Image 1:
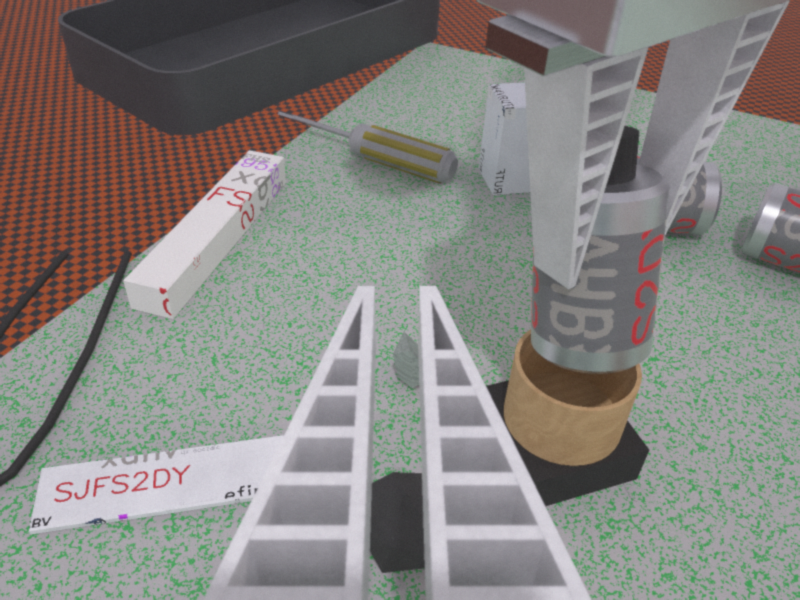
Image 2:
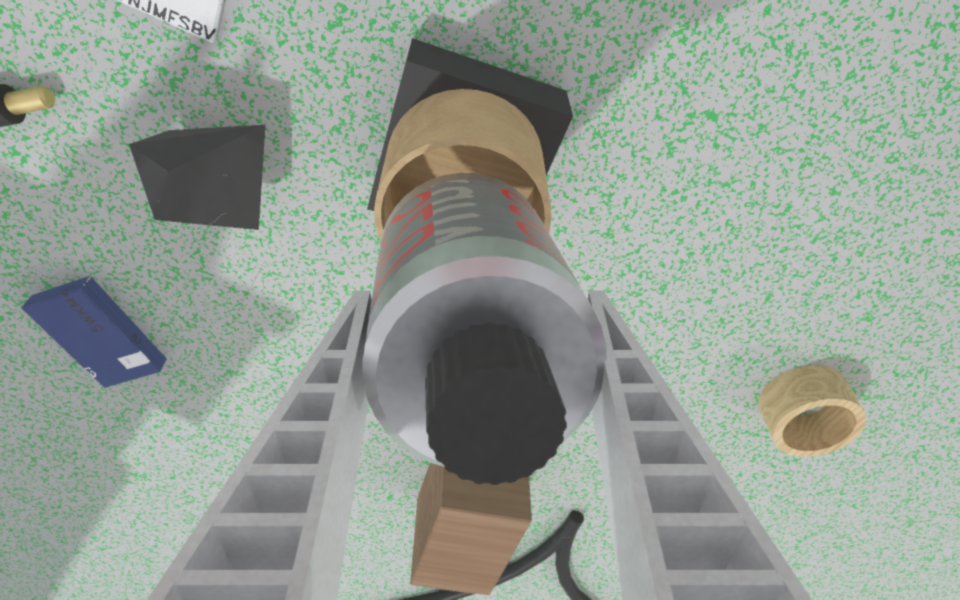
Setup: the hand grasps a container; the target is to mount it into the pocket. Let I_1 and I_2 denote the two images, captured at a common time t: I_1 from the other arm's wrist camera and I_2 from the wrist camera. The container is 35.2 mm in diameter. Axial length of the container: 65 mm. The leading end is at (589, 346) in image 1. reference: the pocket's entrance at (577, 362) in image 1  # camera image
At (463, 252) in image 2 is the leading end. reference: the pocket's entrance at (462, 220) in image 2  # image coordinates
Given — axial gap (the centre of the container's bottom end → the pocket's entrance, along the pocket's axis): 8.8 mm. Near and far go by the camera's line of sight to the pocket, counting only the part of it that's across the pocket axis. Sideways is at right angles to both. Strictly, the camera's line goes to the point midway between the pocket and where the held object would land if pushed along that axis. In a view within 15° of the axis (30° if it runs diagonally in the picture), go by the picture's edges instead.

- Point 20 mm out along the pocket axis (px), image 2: (461, 274)
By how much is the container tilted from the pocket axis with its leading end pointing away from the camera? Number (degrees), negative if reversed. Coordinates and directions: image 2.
15
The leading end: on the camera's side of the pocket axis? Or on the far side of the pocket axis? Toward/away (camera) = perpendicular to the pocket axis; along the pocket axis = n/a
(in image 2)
Far side
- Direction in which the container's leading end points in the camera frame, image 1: [0.06, 0.90, 0.43]
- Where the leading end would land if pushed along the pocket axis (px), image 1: (583, 367)
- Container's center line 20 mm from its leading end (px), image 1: (593, 286)
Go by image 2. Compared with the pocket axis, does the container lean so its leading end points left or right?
Left
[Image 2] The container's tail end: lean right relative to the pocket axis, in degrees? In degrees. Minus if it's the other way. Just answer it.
4
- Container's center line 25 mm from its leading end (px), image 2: (472, 299)
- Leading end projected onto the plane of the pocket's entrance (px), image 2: (464, 229)
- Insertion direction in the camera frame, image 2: [0.00, -0.63, 0.77]
